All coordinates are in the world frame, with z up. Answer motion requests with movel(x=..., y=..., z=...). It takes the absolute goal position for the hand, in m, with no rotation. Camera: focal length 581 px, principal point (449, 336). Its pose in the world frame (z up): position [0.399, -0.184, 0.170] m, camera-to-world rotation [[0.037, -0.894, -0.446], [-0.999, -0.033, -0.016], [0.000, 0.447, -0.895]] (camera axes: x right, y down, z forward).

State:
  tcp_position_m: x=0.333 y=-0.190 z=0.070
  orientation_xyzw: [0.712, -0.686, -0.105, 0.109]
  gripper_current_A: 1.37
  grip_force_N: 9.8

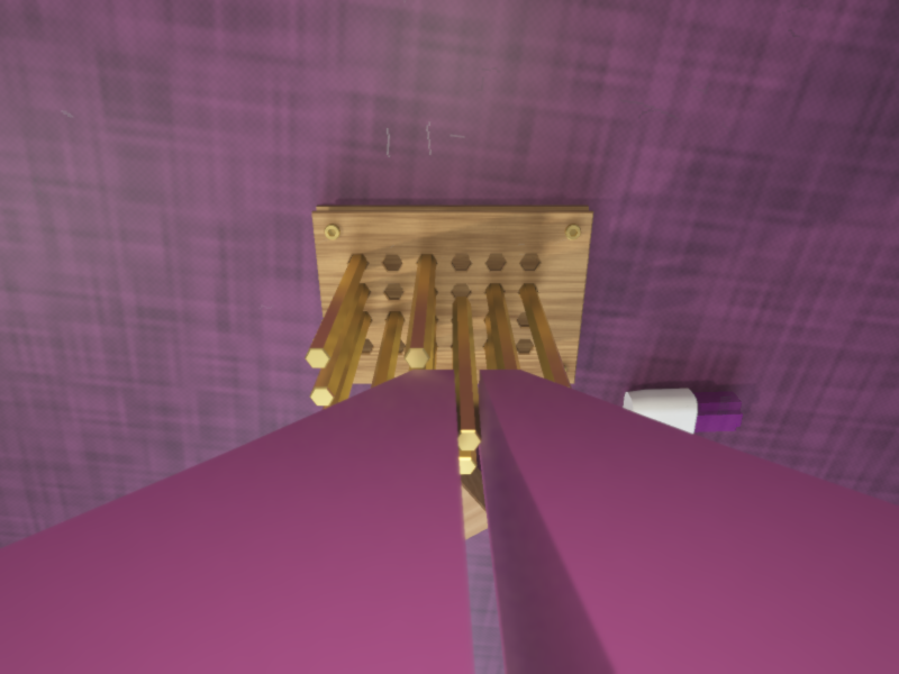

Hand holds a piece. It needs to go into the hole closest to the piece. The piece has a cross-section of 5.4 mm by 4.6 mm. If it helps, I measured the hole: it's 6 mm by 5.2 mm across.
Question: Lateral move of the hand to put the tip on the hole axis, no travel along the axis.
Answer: movel(x=0.333, y=-0.190, z=0.070)
